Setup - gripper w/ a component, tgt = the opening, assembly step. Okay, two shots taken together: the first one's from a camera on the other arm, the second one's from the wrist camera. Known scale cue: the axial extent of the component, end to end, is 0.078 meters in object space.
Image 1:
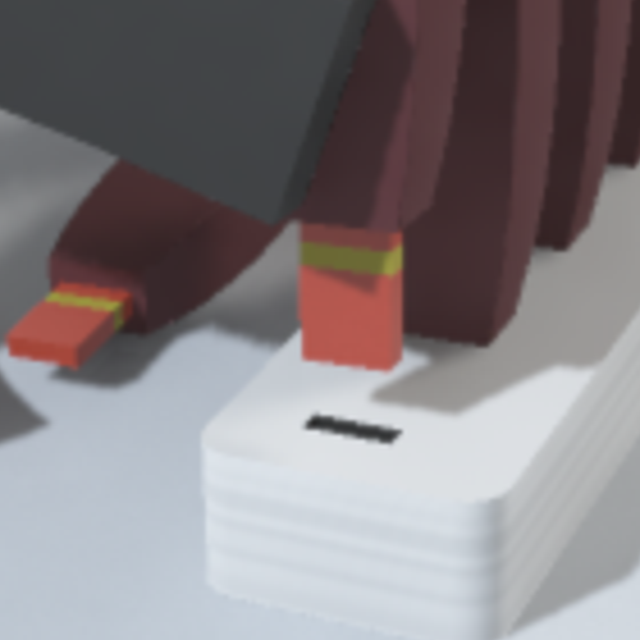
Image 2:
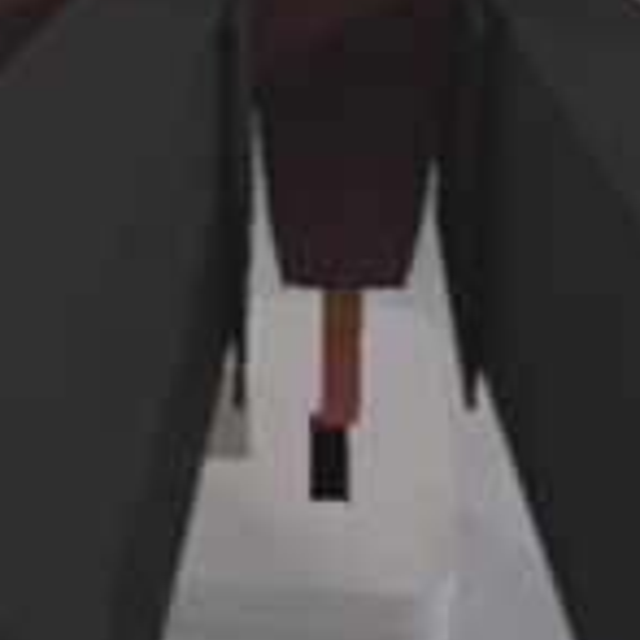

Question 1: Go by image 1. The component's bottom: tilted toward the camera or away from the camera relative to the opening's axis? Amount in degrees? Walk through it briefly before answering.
If it were straight, the component would be seen about 63° from end-on
It's seen about 68° from end-on
Its top leans 68 - 63 = 5° away from the camera, so its bottom points toward the camera
Final answer: 5 deg toward
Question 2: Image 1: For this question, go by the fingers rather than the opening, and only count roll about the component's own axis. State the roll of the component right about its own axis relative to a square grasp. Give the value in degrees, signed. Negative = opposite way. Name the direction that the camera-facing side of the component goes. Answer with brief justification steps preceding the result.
Across its bottom, its midline runs from [309, 355] to [394, 367]
Square in the fingers, that would run from [309, 355] to [394, 367]
So it's rolled about 0°
Final answer: 0
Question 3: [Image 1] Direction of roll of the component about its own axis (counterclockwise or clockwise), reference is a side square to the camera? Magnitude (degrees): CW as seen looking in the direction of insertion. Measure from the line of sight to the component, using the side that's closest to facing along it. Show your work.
Across its bottom, its midline runs from [309, 355] to [394, 367]
Square to the camera, that would run from [305, 362] to [397, 360]
So it's rolled about 23° clockwise
Final answer: 23 deg clockwise
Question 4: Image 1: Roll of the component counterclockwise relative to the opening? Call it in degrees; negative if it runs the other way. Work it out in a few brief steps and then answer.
Across its bottom, its midline runs from [309, 355] to [394, 367]
Matched to the opening, that would run from [309, 355] to [394, 367]
So it's rolled about 0°
Final answer: 0
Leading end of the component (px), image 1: [351, 361]
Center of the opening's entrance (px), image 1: [352, 428]
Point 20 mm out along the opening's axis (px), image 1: [350, 242]
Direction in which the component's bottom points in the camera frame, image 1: [0.06, 0.90, 0.43]
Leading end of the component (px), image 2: [339, 383]
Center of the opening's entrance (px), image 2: [329, 456]
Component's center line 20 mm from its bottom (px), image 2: [343, 173]
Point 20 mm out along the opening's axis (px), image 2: [356, 252]
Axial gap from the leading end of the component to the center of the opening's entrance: 7.5 mm
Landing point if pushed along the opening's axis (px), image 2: [329, 456]
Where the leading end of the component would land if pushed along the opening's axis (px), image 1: [352, 428]
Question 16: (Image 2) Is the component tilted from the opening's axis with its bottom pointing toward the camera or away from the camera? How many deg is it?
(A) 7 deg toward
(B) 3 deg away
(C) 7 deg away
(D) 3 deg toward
B
